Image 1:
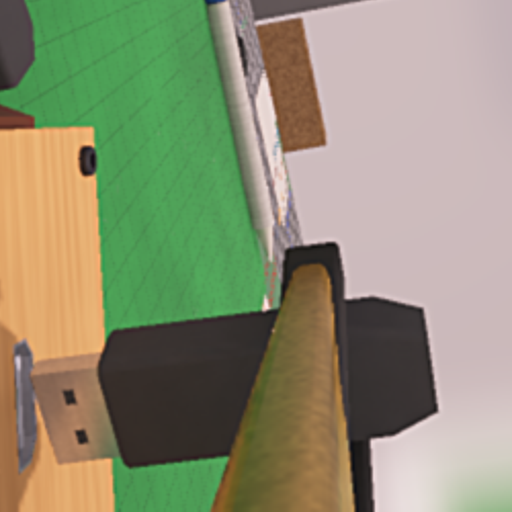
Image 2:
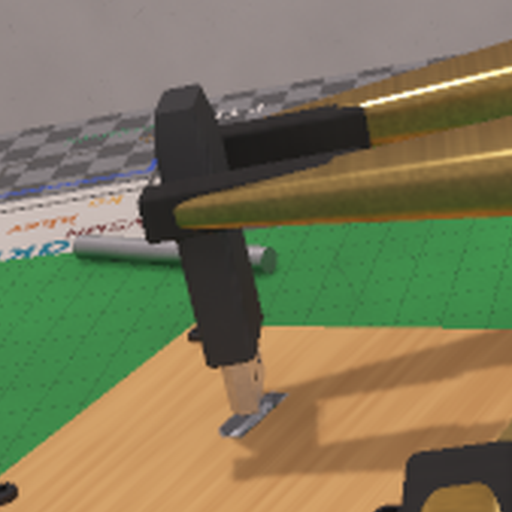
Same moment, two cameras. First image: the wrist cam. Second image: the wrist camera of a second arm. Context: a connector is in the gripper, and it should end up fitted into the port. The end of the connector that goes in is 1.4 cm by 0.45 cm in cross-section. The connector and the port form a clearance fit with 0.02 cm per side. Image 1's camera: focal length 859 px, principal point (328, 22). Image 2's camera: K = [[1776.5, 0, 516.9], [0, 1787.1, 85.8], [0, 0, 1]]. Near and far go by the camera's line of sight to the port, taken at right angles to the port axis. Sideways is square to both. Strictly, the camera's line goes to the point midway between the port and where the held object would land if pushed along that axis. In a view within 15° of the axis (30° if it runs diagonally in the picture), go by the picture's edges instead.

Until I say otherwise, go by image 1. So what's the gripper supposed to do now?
Swing the connector's back end 2.9° toward the bottom of the picture, pivoting on its tip. Twist it 24.8° clockwise, as seen from its back end. Move the connector 0.9 mm toward the top of the picture and 0.7 mm to the near side. Then guide it straight in.
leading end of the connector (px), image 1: (48, 408)
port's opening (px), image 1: (25, 401)
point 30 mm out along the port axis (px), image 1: (259, 385)
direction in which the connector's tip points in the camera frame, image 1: [-0.99, 0.14, 0.05]
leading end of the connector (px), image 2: (248, 395)
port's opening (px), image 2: (250, 414)
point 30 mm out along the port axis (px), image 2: (213, 232)
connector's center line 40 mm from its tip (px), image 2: (191, 155)
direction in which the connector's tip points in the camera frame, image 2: [0.17, 0.94, 0.30]
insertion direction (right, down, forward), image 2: [0.15, 0.96, 0.25]
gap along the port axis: 2.7 mm
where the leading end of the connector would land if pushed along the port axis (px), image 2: (251, 411)
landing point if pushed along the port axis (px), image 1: (27, 409)

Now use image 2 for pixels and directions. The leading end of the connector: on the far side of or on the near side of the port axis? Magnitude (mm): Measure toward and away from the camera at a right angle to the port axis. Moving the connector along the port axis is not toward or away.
far side, 1.1 mm

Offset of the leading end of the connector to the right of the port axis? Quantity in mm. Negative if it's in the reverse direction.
+0.3
